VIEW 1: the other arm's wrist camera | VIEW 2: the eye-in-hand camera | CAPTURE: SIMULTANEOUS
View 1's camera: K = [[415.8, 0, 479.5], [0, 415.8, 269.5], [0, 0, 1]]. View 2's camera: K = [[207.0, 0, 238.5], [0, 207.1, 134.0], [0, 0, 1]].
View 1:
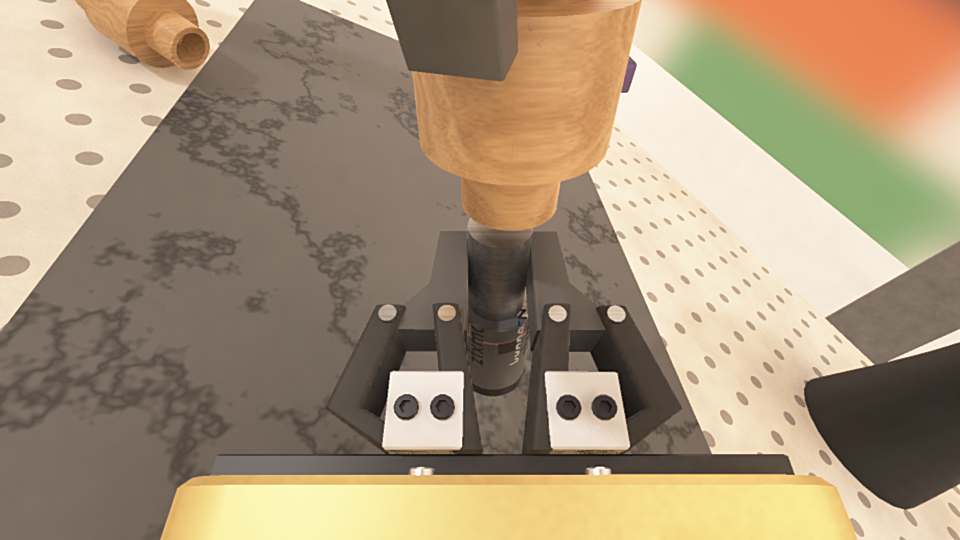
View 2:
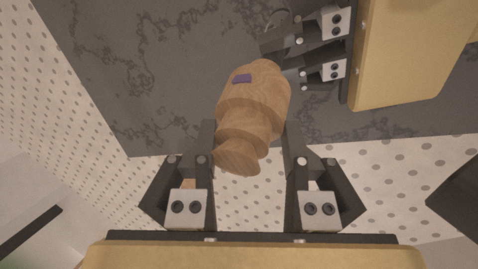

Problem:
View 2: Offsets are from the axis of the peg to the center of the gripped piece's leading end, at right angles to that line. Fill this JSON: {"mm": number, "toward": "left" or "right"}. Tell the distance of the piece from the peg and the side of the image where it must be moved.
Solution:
{"mm": 2, "toward": "right"}

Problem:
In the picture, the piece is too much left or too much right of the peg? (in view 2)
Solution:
Too much left

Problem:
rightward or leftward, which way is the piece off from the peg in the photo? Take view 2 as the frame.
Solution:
leftward

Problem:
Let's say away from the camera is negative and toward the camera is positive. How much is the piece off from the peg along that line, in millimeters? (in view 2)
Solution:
+1 mm

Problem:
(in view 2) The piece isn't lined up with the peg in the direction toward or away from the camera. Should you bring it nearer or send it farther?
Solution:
Farther

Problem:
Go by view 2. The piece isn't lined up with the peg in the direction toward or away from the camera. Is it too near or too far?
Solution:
Too near
